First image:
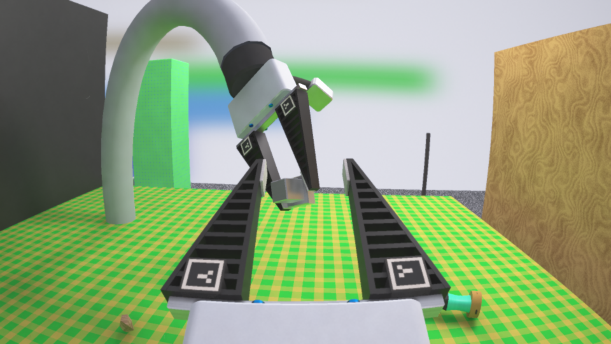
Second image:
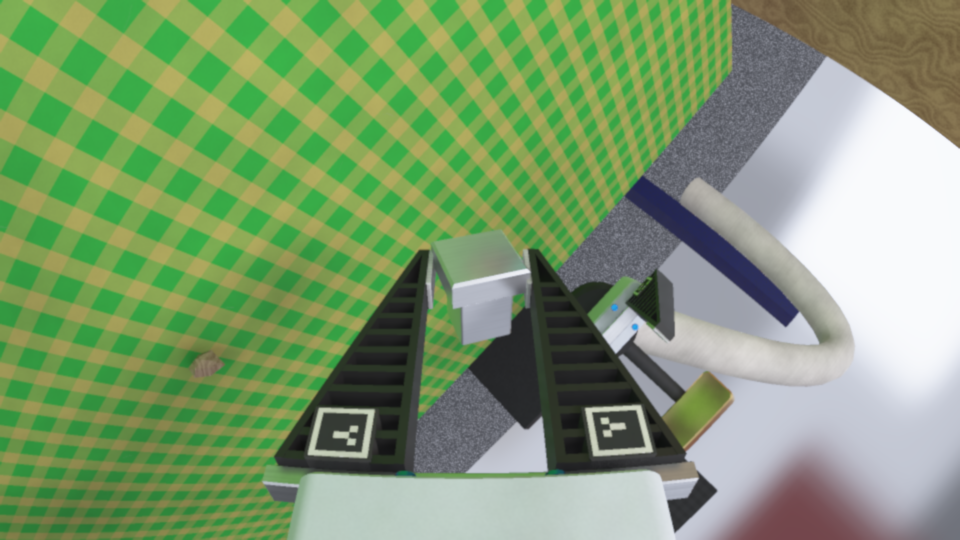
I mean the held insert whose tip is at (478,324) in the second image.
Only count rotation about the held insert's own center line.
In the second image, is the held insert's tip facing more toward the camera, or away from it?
Away

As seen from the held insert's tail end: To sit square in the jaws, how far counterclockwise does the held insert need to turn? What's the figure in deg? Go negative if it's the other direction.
-19

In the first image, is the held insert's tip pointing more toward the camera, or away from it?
Toward

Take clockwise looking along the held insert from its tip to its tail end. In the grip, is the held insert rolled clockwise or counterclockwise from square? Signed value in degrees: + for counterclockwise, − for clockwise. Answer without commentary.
-19
